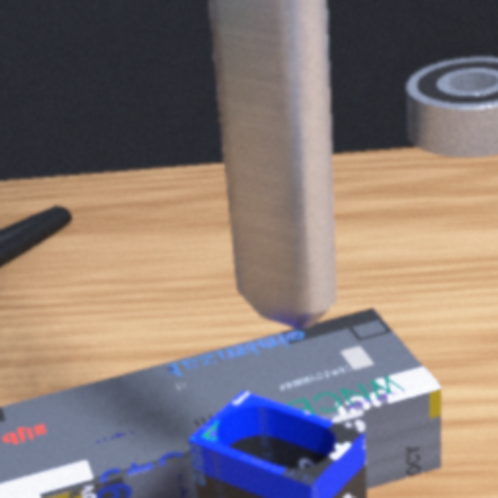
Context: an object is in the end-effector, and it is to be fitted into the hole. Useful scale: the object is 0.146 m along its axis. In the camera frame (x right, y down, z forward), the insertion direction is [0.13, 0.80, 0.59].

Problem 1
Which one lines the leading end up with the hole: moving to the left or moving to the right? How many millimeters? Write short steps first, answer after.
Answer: Leading end at (287,315), hole at (275,435)
Gap along the axis ≈ 18.1 mm
Pushed straight in, it lands at (296,414)
Its miss has a component of 23.4 px to the right
Scale that way ≈ 6.56 px/mm
Offset = 23.4 / 6.56 = 3.6 mm
So: 3.6 mm left

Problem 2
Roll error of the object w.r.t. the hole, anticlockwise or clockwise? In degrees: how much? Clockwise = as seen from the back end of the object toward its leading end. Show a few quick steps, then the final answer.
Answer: Across its leading end, its midline runs from (260,307) to (314,324)
Matched to the hole, that would run from (260,307) to (314,324)
So it's rolled about 0°
So: 0 deg

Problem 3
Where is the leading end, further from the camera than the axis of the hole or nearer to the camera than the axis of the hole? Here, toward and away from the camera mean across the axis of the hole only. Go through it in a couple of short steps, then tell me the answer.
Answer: Leading end at (287,315), hole at (275,435)
Gap along the axis ≈ 18.1 mm
Pushed straight in, it lands at (296,414)
Its miss has a component of 19.1 px further from the camera
Scale that way ≈ 3.93 px/mm
Offset = 19.1 / 3.93 = 4.9 mm
So: further
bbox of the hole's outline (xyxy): [215, 405, 336, 468]
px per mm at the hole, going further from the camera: 4.0
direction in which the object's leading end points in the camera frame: [0.11, 0.79, 0.60]
